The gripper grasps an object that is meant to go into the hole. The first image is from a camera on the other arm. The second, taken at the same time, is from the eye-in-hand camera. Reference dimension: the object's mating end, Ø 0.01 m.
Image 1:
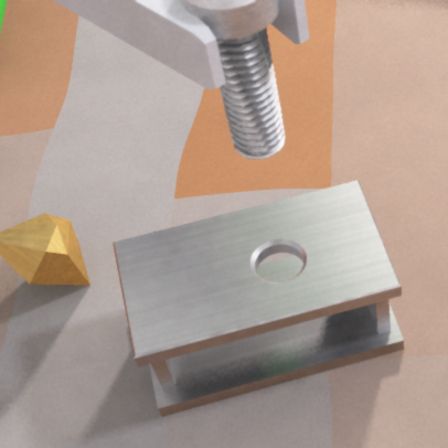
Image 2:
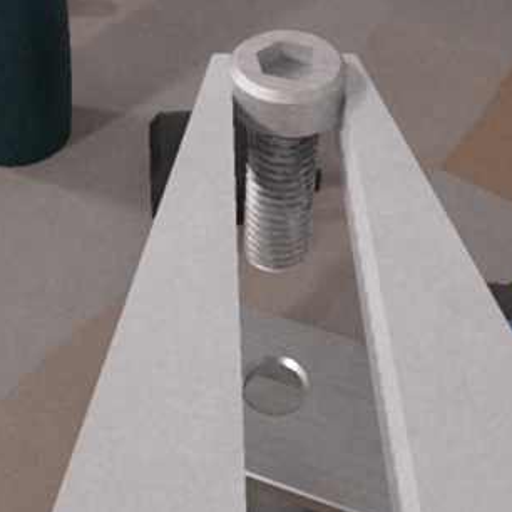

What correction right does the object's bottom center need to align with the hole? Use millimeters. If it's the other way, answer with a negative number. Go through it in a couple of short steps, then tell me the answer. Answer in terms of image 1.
Bottom at [259, 142], hole at [278, 260]
Gap along the axis ≈ 34.4 mm
Pushed straight in, it lands at [283, 258]
Its miss has a component of 5.0 px right
Scale that way ≈ 4.66 px/mm
Offset = 5.0 / 4.66 = 1.1 mm
Answer: -1.1
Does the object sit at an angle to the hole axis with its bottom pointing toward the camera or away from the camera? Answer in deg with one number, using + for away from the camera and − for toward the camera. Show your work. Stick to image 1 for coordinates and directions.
If it were straight, the object would be seen about 47° from end-on
It's seen about 47° from end-on
Its tail end leans 47 - 47 = 0°
Answer: 0
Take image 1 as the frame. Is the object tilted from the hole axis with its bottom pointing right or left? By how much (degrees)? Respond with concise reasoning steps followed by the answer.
Bottom at [259, 142]
30 mm back along its center line: [231, 5]
If it were straight, that would be at [231, 5]
The difference has a component of 0.0 px left
At about 6.24 px/mm, that's 0.0 / 6.24 = 0.0 mm
Its tail end leans asin(0.0 / 30) = 0° that way
Answer: 0°
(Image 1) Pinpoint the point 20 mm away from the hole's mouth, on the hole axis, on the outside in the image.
[265, 197]
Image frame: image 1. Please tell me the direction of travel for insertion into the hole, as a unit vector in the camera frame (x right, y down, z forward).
[0.04, 0.57, 0.82]
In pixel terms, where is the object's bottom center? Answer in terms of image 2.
[275, 250]
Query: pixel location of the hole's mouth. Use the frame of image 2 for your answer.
[274, 384]
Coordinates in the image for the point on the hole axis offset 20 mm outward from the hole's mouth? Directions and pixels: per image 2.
[279, 310]
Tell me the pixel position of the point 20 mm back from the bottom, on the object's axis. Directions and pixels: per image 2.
[282, 152]
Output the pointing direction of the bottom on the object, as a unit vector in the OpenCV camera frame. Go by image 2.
[0.00, 0.78, 0.62]
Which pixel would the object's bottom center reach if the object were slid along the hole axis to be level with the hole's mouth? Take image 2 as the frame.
[267, 384]
